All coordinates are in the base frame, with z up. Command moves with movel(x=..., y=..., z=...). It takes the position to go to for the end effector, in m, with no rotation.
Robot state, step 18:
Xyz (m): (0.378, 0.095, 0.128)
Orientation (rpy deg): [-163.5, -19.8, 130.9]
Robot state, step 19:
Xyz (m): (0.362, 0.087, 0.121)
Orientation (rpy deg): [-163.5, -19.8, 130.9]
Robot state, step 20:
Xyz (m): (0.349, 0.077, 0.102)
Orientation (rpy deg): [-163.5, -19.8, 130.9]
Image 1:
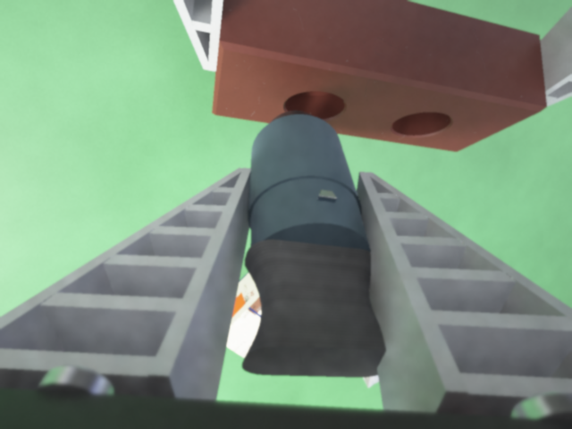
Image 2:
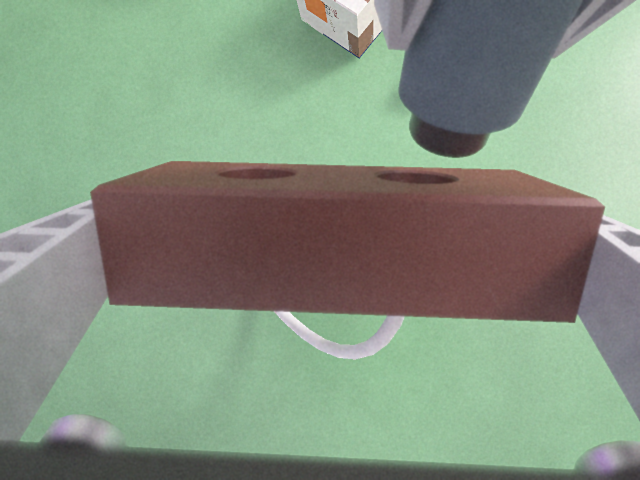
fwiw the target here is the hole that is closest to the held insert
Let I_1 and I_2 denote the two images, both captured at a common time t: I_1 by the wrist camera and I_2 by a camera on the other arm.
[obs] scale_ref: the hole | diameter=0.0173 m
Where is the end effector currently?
(0.349, 0.077, 0.102)
